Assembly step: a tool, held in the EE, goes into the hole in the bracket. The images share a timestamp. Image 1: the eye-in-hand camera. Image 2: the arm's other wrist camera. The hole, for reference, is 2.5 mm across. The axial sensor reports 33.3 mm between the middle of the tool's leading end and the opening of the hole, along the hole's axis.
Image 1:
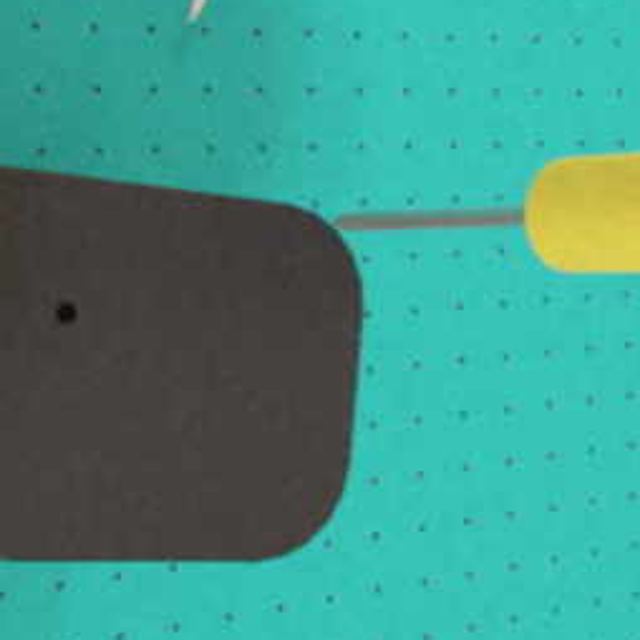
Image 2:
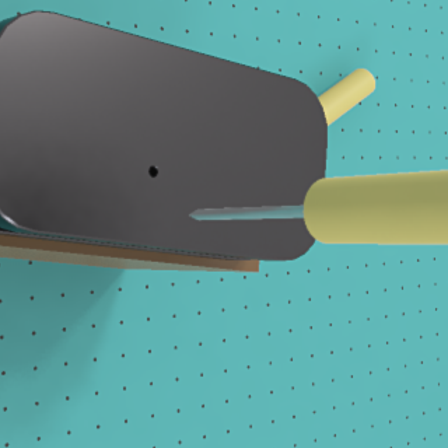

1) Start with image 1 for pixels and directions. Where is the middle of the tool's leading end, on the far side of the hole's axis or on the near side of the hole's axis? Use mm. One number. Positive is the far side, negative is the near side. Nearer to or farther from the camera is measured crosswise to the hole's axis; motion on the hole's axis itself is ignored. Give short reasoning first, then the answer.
Image 1: leading end at (331, 222), hole at (67, 313)
Image 2: leading end at (189, 214), hole at (153, 171)
Let g be the gap along the axis, d the offset away from image 1's camera, and s the offset downward in image 1
s ≈ -10.9 mm
In image 1 it looks 26.8 mm out along the axis: 0.38 g + 0.92 d + 0.06 s = 26.8
In image 2 it looks 5.9 mm out along the axis: 0.59 g - 0.8 d + 0.11 s = 5.9
Solving: g = 33.6 mm, d = 15.9 mm
So: 15.9
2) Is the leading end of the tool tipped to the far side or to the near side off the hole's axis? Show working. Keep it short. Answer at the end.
Leading end at (331, 222)
30 mm back along its center line: (508, 216)
If it were straight, that would be at (493, 218)
The difference has a component of 16.2 px to the far side
At about 8.59 px/mm, that's 16.2 / 8.59 = 1.9 mm
Its back end leans asin(1.9 / 30) = 4° that way, so its leading end points to the near side
So: near side
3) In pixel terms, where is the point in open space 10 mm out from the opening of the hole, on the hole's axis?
(101, 315)
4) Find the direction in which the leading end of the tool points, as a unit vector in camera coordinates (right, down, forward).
[-0.63, 0.00, 0.78]
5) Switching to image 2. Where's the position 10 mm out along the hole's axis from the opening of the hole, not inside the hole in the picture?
(181, 169)
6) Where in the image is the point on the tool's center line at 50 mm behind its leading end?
(379, 209)
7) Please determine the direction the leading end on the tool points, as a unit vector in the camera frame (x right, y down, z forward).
[-0.63, 0.00, 0.78]
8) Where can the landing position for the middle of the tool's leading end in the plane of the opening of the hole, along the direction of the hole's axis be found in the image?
(91, 218)
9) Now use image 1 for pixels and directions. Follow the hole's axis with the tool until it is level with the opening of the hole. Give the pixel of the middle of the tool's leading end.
(193, 224)
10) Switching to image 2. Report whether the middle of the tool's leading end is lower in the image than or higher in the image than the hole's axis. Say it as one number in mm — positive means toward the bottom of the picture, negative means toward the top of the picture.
9.2
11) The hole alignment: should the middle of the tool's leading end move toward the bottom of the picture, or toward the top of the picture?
up
